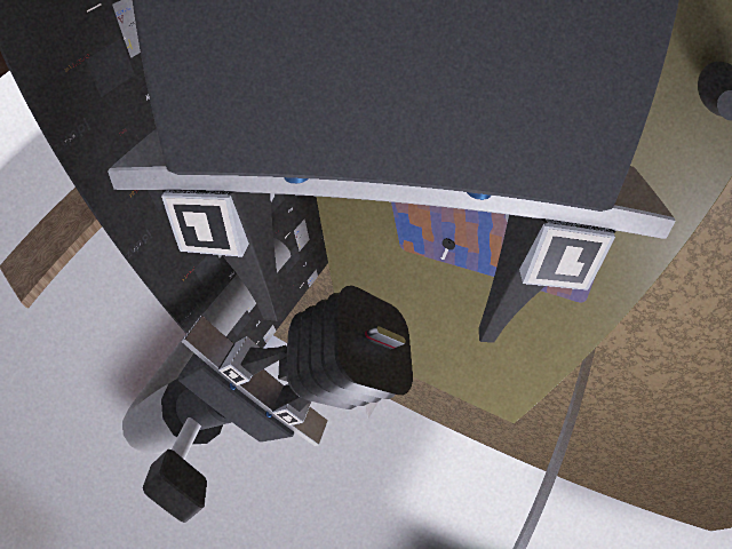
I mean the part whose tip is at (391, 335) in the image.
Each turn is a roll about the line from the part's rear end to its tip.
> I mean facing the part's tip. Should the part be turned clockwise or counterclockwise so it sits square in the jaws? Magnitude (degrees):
Clockwise, 23.8°
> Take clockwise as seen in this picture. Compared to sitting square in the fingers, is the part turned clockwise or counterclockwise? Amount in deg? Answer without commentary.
Counterclockwise, 23.8°
